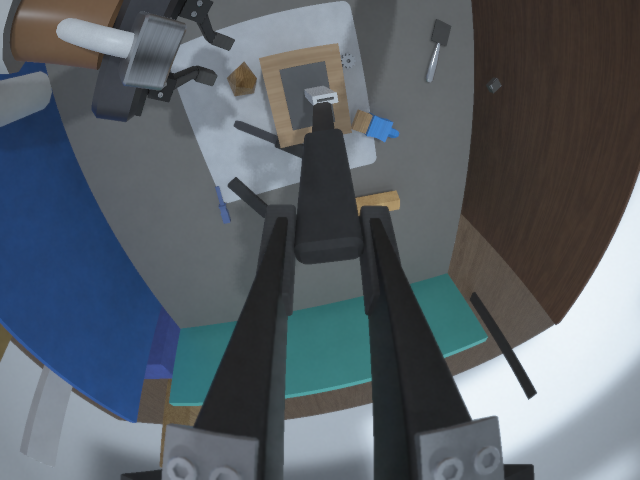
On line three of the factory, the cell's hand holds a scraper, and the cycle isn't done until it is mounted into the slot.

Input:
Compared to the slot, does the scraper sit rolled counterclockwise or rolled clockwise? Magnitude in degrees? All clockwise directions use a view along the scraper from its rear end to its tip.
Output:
0.4° counterclockwise
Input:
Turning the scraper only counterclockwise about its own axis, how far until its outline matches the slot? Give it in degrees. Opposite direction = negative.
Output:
-0.4
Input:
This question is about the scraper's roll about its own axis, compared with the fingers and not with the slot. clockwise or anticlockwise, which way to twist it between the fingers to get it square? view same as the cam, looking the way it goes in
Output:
clockwise
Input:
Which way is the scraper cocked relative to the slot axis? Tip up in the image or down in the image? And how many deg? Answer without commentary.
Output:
7.3° up
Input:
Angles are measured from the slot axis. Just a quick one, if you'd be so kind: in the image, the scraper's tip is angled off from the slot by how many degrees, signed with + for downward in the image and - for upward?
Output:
-7.3°
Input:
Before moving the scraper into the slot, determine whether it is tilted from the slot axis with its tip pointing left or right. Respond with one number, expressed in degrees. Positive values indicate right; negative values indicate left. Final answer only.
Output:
9.0
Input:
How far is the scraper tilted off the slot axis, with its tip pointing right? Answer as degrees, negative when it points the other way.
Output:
9.0
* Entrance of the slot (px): (325, 99)
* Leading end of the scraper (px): (321, 102)
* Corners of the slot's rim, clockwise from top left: (316, 99), (333, 96), (334, 99), (317, 102)
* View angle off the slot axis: 13.4°
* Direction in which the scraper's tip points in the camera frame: [0.00, -0.68, 0.73]
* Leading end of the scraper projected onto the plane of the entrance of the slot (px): (319, 100)
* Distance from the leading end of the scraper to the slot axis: 5 mm
